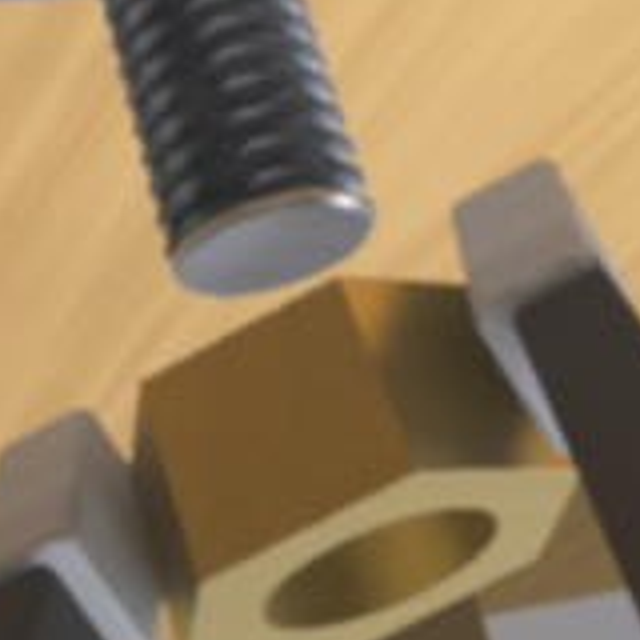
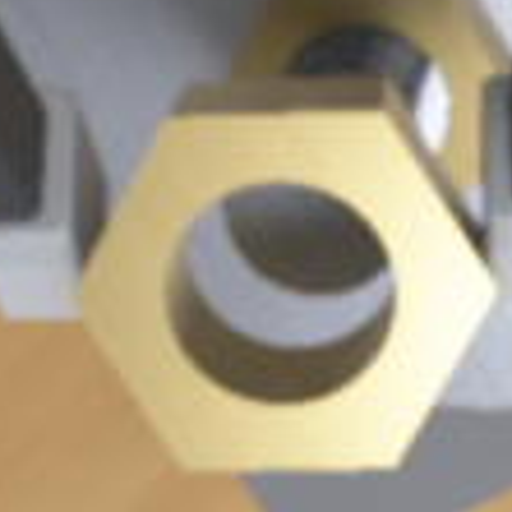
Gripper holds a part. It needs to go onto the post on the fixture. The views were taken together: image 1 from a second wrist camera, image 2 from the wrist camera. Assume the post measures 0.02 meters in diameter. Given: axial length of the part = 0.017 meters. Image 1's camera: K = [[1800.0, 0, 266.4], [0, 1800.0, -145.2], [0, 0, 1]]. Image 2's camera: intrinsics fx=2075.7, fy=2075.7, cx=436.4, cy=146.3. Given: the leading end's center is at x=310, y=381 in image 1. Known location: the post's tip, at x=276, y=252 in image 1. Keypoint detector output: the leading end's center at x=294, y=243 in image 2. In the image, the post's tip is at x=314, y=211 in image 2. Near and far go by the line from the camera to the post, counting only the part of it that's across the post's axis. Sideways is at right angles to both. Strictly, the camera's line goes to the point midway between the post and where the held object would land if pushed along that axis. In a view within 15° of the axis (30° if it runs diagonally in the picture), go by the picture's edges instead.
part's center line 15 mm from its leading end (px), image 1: x=372, y=546
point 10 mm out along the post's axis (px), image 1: x=306, y=356
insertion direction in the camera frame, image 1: [-0.26, -0.79, 0.55]
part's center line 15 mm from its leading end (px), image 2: x=283, y=288
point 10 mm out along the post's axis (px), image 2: x=299, y=243
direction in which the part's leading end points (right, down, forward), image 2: [0.00, -0.22, 0.98]
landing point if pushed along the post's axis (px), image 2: x=314, y=202
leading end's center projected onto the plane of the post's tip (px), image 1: x=272, y=249
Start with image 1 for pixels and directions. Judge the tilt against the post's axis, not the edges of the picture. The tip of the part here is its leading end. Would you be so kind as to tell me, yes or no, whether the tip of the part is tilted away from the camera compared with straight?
Yes
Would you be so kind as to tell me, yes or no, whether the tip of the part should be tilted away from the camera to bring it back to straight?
No
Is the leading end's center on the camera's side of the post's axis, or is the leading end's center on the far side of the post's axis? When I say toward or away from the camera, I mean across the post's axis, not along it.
camera's side
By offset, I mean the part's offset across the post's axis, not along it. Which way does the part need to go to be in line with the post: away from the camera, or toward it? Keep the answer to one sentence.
It needs to go away from the camera.
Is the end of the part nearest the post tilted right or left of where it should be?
left
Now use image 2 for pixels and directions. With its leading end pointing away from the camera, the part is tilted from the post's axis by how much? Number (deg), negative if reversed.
6
